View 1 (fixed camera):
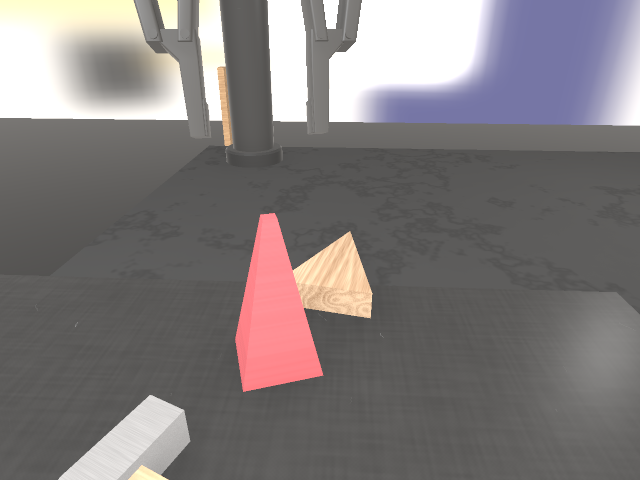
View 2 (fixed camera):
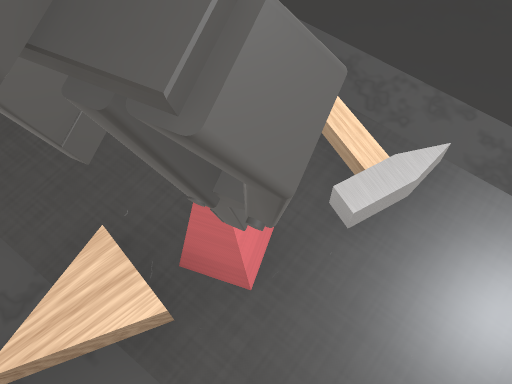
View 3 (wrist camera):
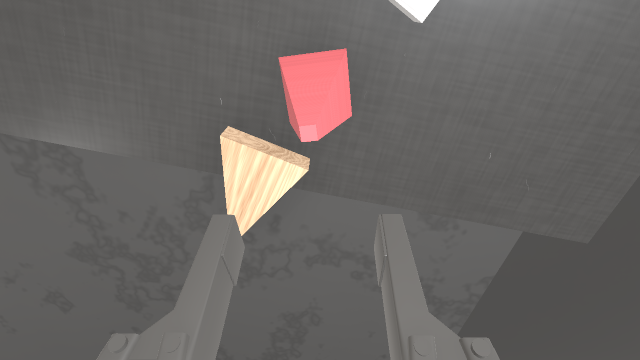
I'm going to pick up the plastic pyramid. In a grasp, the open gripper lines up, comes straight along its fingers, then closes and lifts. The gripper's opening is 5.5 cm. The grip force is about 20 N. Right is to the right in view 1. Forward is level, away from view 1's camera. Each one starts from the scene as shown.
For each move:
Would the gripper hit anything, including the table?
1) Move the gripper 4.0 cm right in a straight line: No.
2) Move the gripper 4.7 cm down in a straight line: No.
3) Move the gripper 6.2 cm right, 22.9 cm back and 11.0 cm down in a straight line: No.
